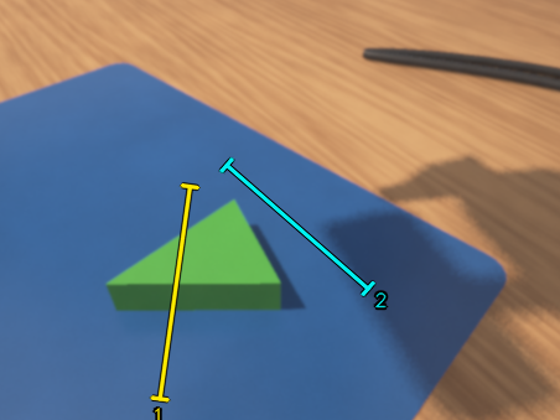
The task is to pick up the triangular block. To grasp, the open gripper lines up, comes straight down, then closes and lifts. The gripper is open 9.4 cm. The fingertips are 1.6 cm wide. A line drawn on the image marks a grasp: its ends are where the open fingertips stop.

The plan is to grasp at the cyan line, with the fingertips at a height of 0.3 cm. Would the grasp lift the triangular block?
No
